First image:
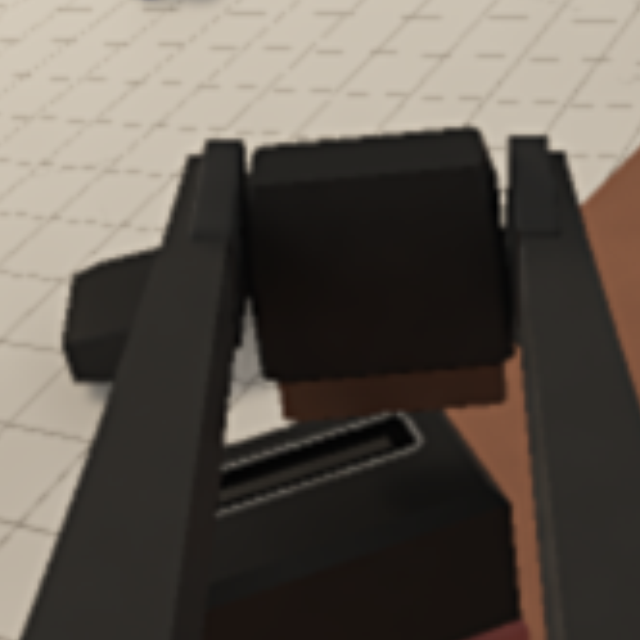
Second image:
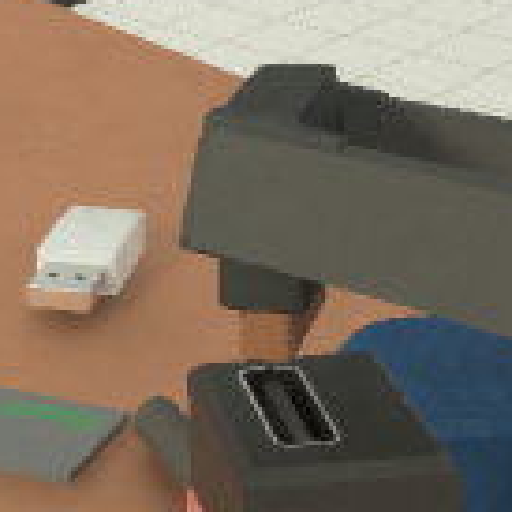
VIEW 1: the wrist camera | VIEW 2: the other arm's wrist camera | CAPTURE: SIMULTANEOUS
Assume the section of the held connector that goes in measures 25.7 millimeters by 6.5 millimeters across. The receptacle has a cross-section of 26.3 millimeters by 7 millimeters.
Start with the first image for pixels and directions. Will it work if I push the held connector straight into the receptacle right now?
No. Twist the held connector 22° counterclockwise, as seen from its back end. Shift the held connector 11.2 mm left and 0.9 mm closer to the camera. Then slide it straight in.
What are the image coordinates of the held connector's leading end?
(395, 398)
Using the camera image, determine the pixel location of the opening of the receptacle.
(304, 463)
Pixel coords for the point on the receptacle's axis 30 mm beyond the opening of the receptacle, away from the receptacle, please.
(273, 230)
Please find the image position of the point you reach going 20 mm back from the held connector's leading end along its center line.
(376, 243)
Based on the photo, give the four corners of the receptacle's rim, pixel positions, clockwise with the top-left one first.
(186, 481), (399, 412), (421, 445), (201, 518)
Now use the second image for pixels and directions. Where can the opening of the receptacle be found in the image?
(287, 404)
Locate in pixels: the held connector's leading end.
(285, 327)
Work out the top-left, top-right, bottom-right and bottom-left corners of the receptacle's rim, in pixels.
(239, 371), (294, 367), (339, 441), (279, 445)
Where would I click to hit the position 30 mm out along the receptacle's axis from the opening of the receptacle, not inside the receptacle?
(282, 166)
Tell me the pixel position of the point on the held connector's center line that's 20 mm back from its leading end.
(282, 173)
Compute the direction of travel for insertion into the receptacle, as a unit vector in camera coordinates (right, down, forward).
[0.07, 0.95, 0.29]
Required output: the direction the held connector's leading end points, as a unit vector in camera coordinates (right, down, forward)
[0.07, 0.95, 0.30]
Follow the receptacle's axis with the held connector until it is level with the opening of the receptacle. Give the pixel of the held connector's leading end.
(286, 373)
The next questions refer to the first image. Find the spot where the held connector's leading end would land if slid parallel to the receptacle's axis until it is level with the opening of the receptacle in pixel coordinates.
(400, 444)
